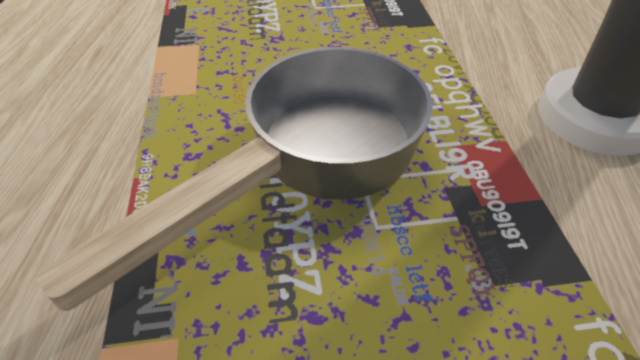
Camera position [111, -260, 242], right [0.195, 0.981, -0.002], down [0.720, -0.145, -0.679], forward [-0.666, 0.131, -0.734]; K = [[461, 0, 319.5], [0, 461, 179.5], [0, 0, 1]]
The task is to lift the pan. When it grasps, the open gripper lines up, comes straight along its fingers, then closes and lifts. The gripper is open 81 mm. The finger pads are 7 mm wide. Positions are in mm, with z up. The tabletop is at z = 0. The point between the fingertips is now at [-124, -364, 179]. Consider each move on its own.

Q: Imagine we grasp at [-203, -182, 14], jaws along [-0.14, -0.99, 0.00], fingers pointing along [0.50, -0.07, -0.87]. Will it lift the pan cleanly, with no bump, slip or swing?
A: No

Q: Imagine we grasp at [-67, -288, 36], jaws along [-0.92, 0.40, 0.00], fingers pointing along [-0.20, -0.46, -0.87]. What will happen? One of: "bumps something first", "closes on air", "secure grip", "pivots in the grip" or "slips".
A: bumps something first
